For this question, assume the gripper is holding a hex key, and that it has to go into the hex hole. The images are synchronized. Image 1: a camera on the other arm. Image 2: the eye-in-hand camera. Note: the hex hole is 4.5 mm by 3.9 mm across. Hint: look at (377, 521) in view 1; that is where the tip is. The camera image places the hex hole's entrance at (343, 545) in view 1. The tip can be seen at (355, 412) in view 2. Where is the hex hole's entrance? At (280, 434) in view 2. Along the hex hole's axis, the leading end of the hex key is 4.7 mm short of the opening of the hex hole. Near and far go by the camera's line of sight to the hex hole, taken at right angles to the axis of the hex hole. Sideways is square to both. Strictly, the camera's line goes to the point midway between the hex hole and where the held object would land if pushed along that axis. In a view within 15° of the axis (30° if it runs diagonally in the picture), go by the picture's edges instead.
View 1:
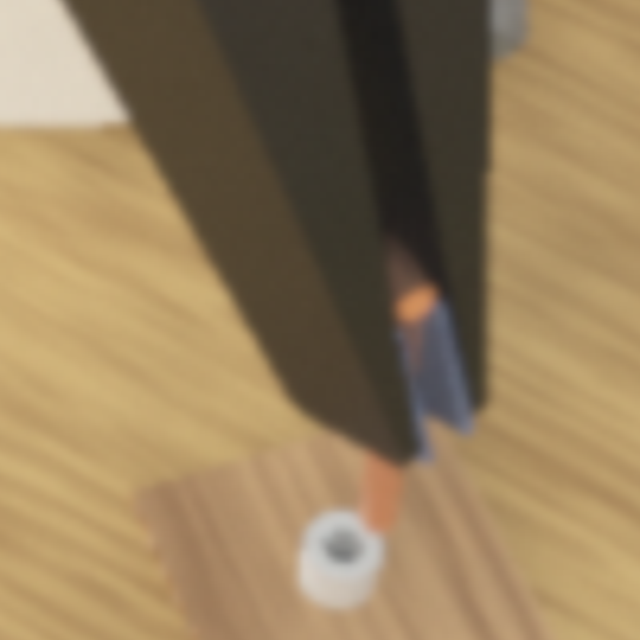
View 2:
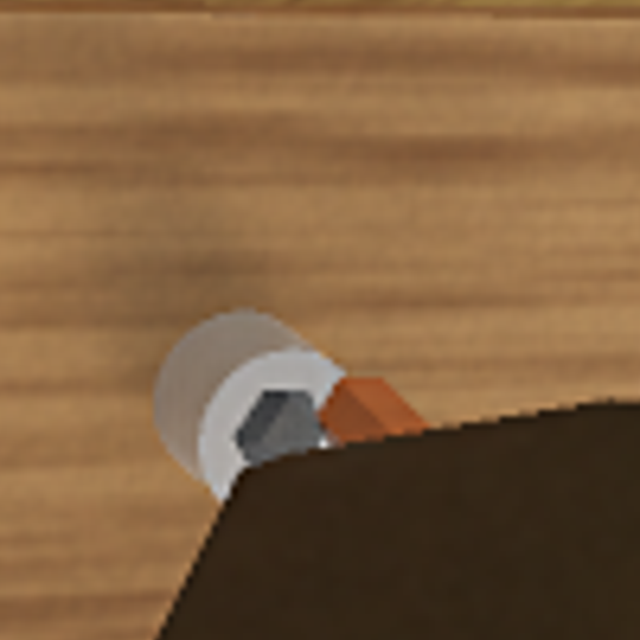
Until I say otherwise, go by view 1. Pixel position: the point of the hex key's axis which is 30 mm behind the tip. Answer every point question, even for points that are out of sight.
(402, 317)
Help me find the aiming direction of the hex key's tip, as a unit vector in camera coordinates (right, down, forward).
[0.00, 0.67, 0.75]
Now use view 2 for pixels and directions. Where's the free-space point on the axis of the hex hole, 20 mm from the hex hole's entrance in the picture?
(474, 600)
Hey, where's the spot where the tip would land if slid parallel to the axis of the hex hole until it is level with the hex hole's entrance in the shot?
(312, 377)
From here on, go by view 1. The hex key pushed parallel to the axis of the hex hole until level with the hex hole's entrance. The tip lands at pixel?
(372, 547)
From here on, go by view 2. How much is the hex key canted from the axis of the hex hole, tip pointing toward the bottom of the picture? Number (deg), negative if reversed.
-3
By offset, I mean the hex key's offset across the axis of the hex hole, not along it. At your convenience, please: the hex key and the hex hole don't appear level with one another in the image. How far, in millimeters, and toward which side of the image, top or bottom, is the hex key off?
Toward the top, 2.8 mm
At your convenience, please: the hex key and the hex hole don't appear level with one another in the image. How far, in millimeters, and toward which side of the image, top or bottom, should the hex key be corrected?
Toward the bottom, 2.8 mm
